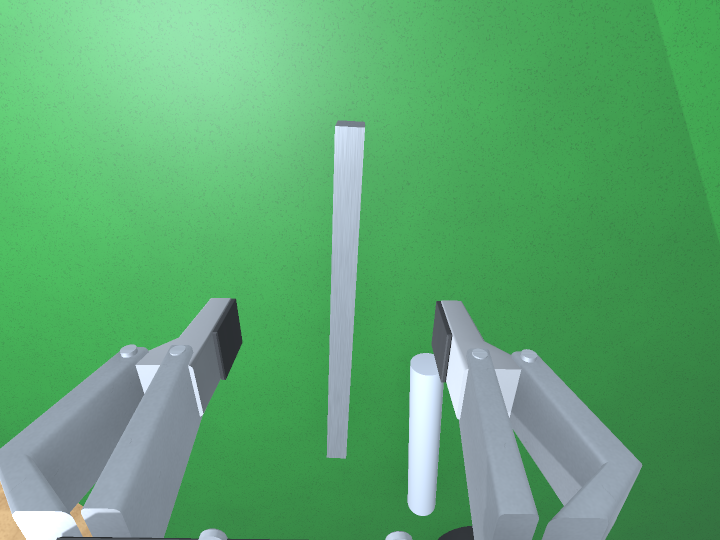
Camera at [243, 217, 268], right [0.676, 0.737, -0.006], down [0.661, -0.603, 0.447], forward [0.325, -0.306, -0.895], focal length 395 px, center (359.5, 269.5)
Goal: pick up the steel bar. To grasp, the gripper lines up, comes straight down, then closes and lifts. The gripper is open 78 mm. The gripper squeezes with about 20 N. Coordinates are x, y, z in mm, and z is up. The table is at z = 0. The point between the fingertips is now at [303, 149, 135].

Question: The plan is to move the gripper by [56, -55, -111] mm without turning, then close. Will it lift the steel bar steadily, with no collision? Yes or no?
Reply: Yes

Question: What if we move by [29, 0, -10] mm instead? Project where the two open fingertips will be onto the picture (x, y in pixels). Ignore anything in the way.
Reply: [296, 348] and [470, 350]

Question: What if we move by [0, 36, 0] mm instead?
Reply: [301, 266] and [509, 269]

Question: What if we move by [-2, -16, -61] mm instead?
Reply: [249, 272] and [391, 273]

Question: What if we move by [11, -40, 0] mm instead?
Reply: [200, 386] and [376, 388]

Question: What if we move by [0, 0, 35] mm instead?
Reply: [209, 381] and [450, 384]

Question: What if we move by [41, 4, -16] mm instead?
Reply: [322, 350] and [487, 352]

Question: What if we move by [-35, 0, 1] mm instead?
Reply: [165, 263] and [375, 266]
